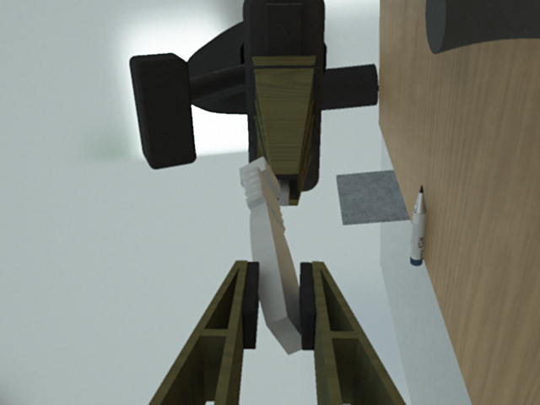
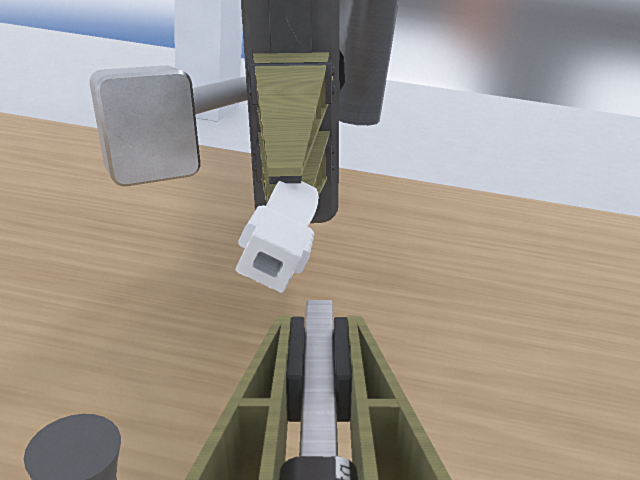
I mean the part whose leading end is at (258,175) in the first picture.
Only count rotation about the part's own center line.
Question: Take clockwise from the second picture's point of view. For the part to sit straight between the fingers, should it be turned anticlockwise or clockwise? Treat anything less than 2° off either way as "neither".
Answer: anticlockwise
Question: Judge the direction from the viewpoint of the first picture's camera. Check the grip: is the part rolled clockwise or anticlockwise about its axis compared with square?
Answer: anticlockwise
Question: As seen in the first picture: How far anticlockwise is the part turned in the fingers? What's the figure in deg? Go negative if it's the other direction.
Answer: 27
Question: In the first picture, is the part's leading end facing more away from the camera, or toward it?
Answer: away
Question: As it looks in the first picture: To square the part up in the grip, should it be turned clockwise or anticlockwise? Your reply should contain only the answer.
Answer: clockwise
